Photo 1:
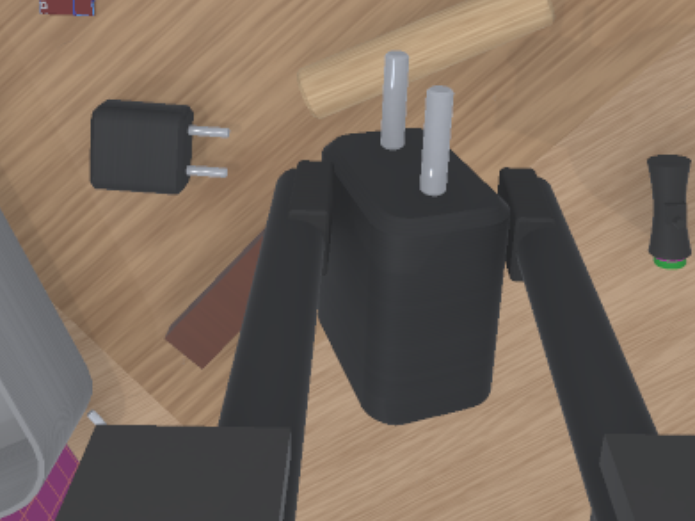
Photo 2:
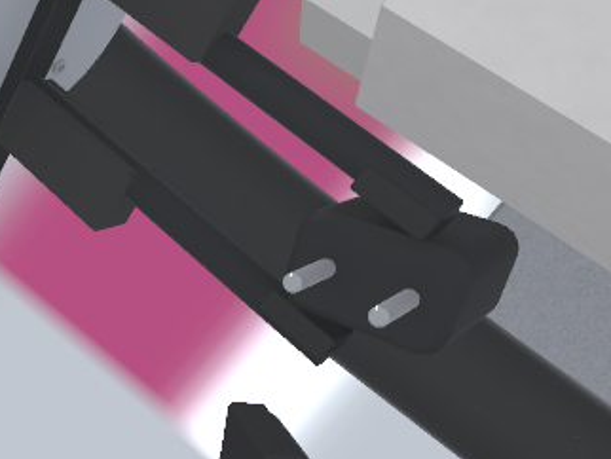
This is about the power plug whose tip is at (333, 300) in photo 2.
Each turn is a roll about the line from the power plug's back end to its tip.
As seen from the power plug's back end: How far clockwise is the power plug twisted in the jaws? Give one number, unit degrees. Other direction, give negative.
+20.0
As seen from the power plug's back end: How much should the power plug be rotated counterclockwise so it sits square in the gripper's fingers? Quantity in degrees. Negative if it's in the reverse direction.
+20.0
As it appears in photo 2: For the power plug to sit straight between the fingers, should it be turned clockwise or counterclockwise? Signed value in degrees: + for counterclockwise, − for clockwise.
-20.0
